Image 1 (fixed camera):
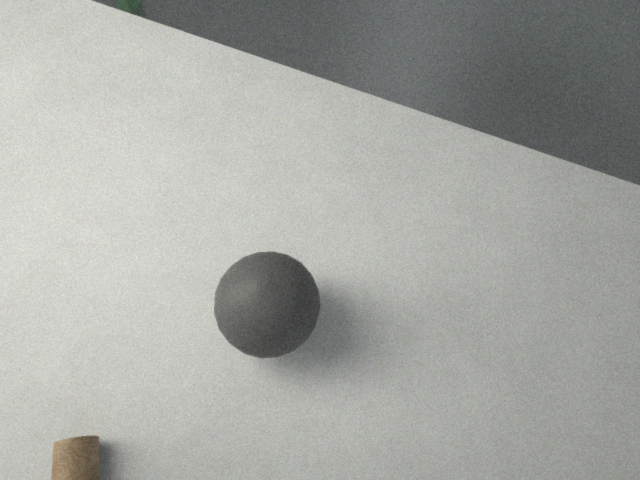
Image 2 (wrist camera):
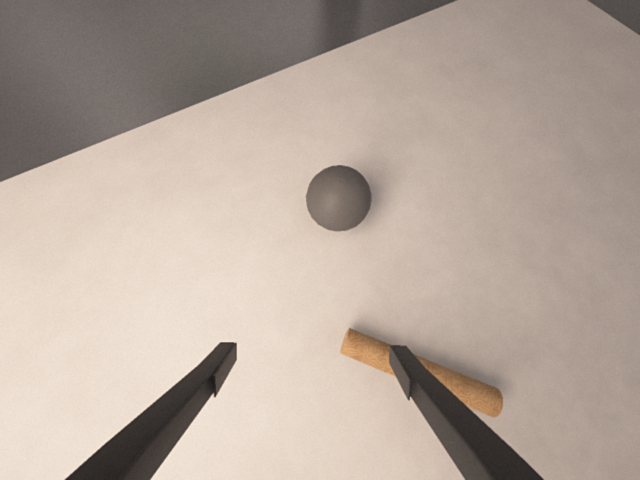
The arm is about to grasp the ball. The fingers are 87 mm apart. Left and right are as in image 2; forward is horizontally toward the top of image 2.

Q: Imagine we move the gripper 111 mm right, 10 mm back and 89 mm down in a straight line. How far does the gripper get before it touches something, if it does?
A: All the way
